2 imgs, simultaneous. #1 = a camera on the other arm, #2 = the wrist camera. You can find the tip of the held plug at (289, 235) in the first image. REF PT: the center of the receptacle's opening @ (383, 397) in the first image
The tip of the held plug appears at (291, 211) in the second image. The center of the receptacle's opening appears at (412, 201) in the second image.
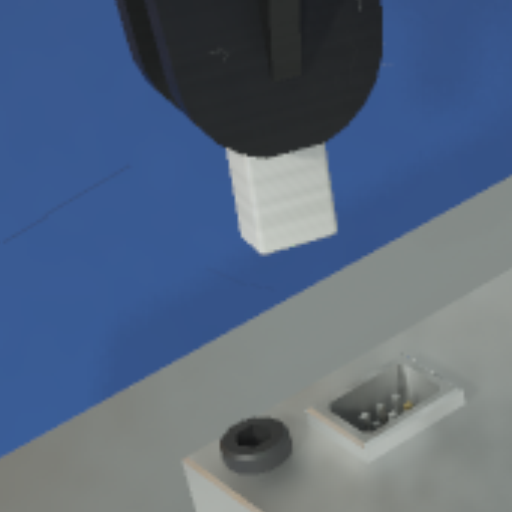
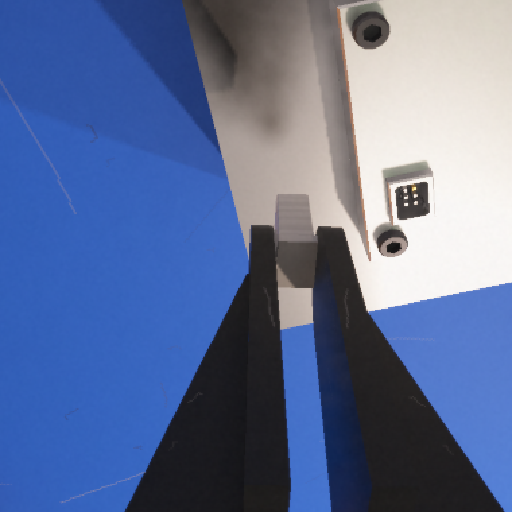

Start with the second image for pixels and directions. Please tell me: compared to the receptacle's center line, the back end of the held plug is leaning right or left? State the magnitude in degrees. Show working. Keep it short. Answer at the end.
Tip at (291, 211)
10 mm back along its center line: (294, 242)
If it were straight, that would be at (298, 246)
The difference has a component of 2.9 px left
At about 5.26 px/mm, that's 2.9 / 5.26 = 0.6 mm
Its back end leans asin(0.6 / 10) = 3° that way, so its tip points right
So: 3 degrees left

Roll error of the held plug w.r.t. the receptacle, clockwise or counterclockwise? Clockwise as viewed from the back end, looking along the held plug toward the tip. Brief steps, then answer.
Across its tip, its midline runs from (275, 211) to (307, 212)
Matched to the receptacle, that would run from (275, 214) to (307, 209)
So it's rolled about 13° clockwise
So: Clockwise

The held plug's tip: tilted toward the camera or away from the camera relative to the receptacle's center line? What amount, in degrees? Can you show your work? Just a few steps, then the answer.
If it were straight, the held plug would be seen about 42° from end-on
It's seen about 35° from end-on
Its back end leans 42 - 35 = 7° toward the camera, so its tip points away from the camera
So: 7 degrees away

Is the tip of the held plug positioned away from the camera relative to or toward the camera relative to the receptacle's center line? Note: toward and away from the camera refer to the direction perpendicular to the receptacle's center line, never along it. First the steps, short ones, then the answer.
The second image: tip at (291, 211), receptacle at (412, 201)
The first image: tip at (289, 235), receptacle at (383, 397)
Let g be the gap along the axis, d the offset away from the second image's camera, and s the offset to the right in the second image
s ≈ -24.5 mm
In the second image it looks -7.4 mm out along the axis: 0.69 g + 0.72 d + 0.09 s = -7.4
In the first image it looks 19.1 mm out along the axis: 0.81 g - 0.37 d - 0.45 s = 19.1
Solving: g = 4.6 mm, d = -11.7 mm
So: Toward
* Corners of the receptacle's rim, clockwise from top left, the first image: (323, 406), (399, 361), (444, 388), (366, 435)
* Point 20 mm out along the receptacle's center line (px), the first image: (347, 227)
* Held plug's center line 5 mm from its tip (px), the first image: (282, 192)
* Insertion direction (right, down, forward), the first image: [0.12, 0.81, 0.57]
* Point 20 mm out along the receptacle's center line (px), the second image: (444, 269)
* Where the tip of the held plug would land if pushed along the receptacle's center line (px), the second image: (287, 197)
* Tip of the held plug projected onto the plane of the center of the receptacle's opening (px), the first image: (297, 270)

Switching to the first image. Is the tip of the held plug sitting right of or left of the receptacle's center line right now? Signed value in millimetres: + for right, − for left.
-5.8

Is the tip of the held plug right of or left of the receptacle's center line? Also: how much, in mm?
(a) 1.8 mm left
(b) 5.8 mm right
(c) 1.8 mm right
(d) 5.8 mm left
d
